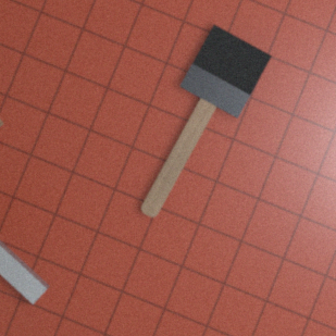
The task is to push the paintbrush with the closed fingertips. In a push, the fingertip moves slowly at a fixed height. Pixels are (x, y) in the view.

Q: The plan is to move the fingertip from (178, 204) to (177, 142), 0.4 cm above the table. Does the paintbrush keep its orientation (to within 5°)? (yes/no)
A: no
